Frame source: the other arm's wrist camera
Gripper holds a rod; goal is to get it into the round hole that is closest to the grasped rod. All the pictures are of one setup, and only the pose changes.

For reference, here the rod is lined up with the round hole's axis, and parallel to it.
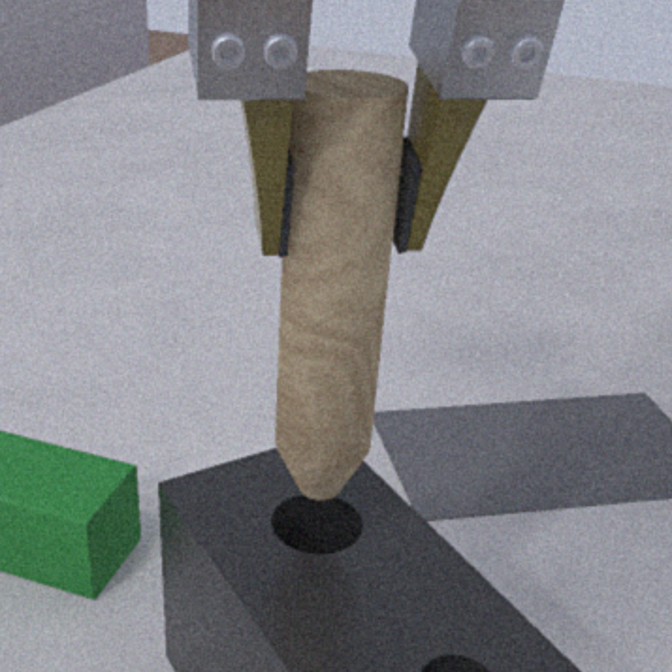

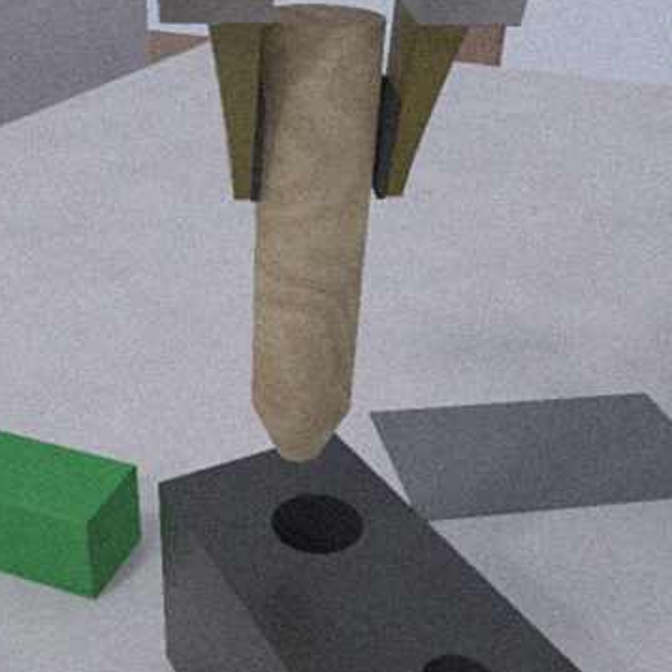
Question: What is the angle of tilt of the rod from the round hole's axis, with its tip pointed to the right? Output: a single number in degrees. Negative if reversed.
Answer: 0

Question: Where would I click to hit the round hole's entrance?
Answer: (316, 522)

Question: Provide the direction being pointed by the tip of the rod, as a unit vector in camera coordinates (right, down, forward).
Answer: [-0.04, 0.84, 0.54]

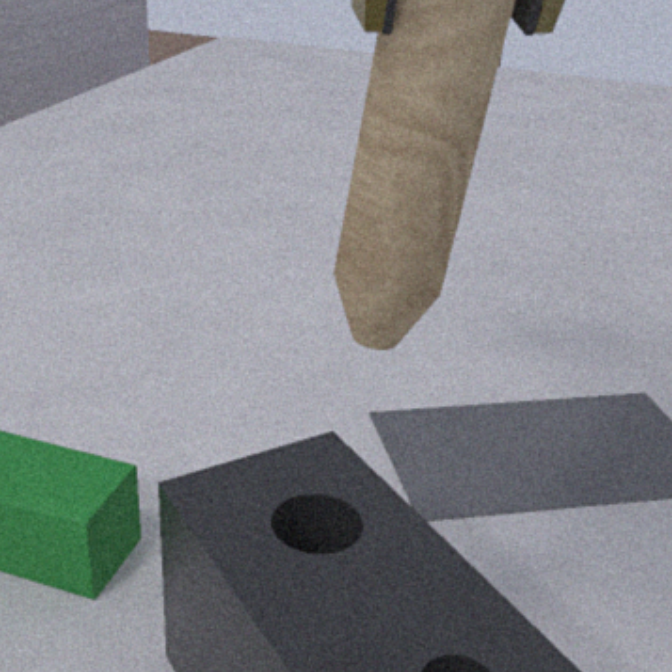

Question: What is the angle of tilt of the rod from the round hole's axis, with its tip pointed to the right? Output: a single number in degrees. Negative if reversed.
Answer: -6

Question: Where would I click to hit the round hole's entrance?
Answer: (316, 522)

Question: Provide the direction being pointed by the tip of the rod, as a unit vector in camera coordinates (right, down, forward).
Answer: [-0.14, 0.85, 0.50]

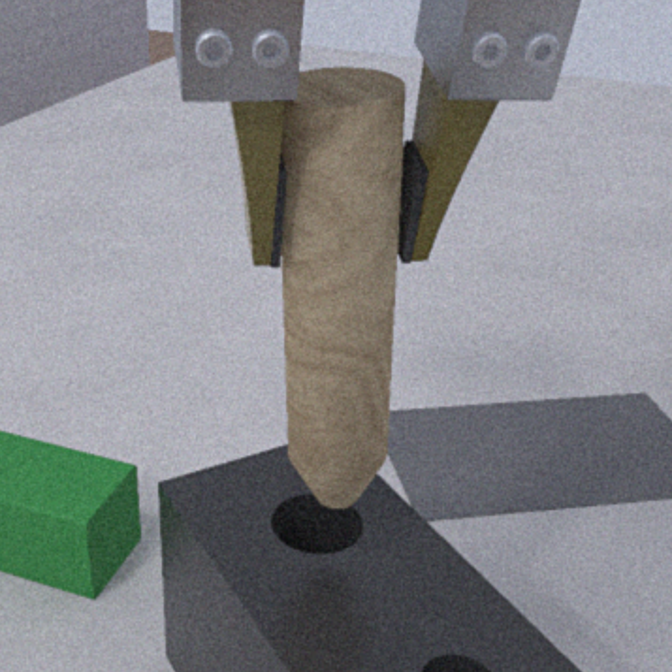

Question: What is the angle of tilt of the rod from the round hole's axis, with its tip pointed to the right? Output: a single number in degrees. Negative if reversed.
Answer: 3

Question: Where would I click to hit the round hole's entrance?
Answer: (316, 522)

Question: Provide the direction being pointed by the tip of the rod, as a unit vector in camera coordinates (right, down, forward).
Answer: [0.03, 0.81, 0.58]

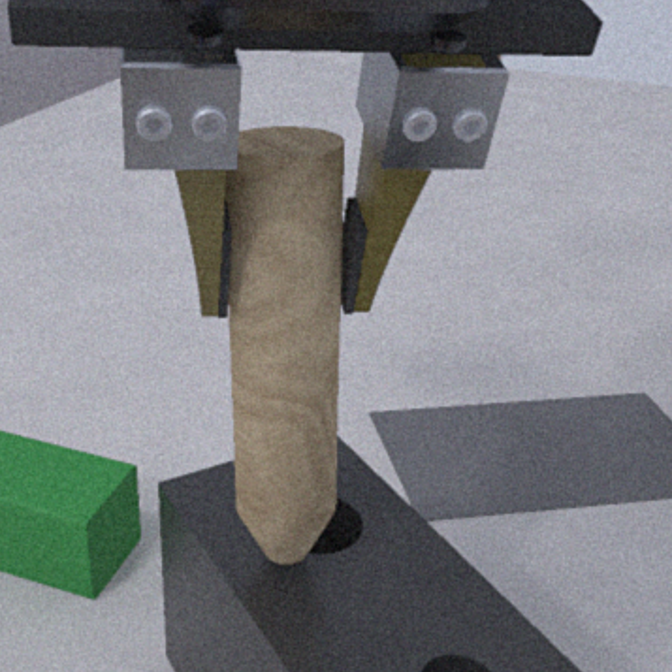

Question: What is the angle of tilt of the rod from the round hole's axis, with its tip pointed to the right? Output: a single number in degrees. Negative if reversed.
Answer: 3

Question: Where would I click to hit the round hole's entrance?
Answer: (316, 522)

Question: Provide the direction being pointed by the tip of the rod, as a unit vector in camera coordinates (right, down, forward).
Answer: [0.01, 0.87, 0.49]

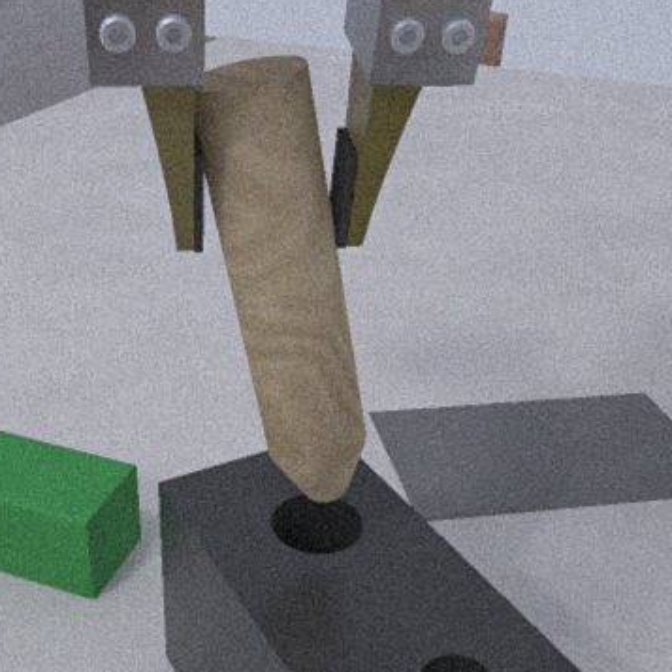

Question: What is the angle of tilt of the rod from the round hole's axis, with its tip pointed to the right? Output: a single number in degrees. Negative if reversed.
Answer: 12

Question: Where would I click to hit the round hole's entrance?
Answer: (316, 522)

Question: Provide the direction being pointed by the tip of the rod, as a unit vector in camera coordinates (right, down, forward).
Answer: [0.18, 0.84, 0.51]

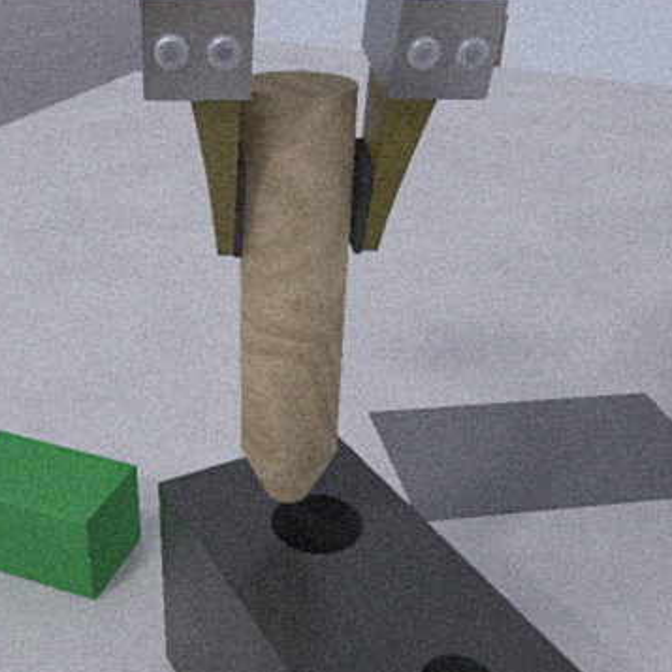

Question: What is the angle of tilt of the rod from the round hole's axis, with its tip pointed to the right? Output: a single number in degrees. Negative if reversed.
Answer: 1

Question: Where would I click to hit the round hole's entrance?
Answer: (316, 522)

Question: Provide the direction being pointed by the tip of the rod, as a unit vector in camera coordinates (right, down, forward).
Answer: [-0.02, 0.86, 0.51]

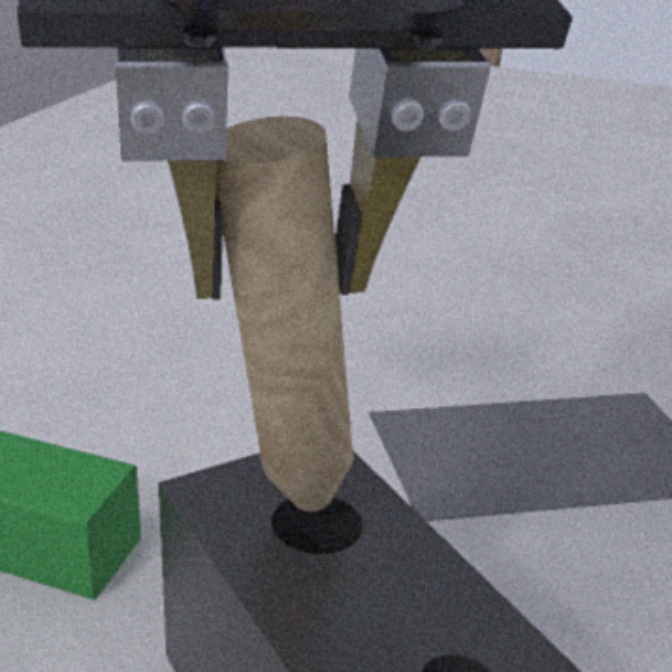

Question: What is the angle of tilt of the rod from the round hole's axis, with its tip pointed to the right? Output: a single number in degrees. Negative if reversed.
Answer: 8

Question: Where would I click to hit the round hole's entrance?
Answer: (316, 522)

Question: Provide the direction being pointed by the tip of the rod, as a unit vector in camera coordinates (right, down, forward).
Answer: [0.11, 0.79, 0.60]
